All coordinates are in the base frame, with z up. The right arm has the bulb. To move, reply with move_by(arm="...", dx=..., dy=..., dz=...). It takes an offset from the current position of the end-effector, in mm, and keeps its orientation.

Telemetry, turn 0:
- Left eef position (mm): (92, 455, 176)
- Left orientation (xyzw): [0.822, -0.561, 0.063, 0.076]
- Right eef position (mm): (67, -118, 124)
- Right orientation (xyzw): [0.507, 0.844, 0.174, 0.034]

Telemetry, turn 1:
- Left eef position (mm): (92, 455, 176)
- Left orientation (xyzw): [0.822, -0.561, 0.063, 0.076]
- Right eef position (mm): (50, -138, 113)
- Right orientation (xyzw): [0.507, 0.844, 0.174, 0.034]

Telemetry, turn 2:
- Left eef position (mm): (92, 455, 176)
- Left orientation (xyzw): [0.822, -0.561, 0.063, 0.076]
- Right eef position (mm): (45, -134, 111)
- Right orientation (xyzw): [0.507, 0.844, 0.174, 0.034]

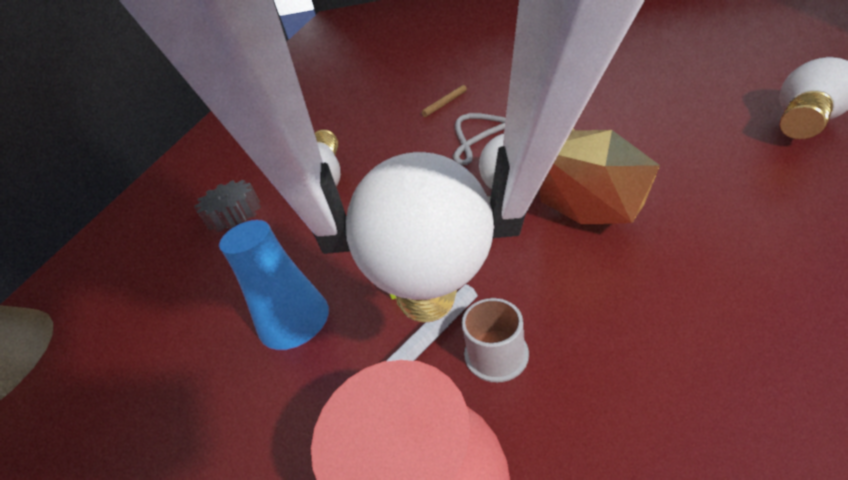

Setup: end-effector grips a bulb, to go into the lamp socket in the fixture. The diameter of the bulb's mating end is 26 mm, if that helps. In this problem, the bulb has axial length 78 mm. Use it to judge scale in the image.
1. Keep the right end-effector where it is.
move_by(arm="right", dx=0, dy=0, dz=0)
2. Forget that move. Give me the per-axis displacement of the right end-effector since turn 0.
(-22, -16, -13)
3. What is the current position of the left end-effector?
(92, 455, 176)
